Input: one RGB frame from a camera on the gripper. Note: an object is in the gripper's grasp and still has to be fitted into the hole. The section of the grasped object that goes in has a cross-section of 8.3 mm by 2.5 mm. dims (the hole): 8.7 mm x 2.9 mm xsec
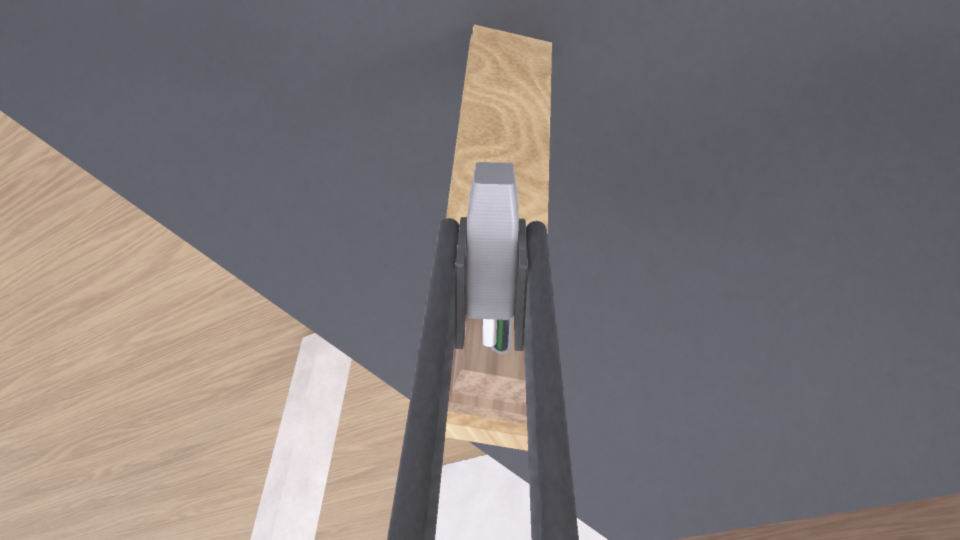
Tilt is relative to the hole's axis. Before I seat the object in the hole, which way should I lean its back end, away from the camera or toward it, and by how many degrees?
Toward the camera, by 18 degrees.
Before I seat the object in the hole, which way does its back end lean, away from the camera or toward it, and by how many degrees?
Away from the camera, by 18 degrees.
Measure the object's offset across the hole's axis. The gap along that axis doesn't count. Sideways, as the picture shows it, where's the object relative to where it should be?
Too far left
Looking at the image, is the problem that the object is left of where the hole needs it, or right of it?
It's left of it.
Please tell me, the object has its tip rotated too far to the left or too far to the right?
Too far to the right.
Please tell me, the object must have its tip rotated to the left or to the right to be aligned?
To the left.
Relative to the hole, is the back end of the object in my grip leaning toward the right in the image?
No
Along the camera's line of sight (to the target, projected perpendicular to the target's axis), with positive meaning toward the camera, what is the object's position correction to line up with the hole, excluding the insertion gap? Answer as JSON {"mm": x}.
{"mm": -3}
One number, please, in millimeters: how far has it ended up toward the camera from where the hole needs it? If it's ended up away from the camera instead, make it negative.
+3 mm
